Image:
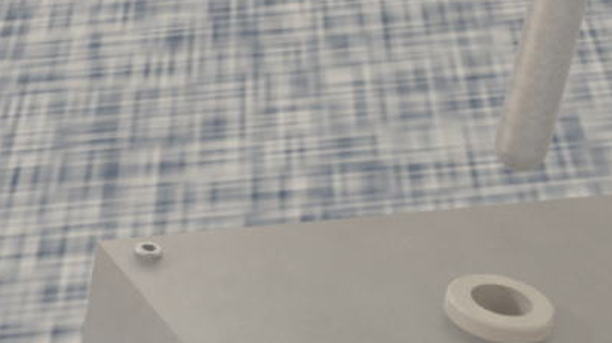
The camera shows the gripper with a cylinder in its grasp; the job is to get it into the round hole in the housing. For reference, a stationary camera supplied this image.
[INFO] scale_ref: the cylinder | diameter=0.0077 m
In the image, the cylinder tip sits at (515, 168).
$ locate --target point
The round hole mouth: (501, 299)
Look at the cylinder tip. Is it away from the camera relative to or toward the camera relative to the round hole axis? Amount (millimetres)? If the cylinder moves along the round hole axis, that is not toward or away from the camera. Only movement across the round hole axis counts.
toward, 2.3 mm
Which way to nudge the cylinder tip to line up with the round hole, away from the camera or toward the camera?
away
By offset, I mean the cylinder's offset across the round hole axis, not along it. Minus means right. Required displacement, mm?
-2.8 mm
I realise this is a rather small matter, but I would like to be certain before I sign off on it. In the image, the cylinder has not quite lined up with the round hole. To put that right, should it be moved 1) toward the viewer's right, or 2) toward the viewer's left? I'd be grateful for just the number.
1
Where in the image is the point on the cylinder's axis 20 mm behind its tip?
(549, 36)
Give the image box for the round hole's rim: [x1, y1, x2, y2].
[470, 283, 533, 316]
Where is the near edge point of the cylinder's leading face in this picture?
(514, 173)
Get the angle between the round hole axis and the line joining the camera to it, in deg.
63°
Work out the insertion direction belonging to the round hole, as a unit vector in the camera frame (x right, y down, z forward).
[-0.20, 0.90, 0.39]
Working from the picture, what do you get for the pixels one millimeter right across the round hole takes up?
6.9
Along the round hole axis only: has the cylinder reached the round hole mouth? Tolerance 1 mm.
no
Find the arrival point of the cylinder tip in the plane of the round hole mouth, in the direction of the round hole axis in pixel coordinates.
(481, 301)
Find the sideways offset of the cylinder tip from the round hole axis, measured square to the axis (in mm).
3.6 mm
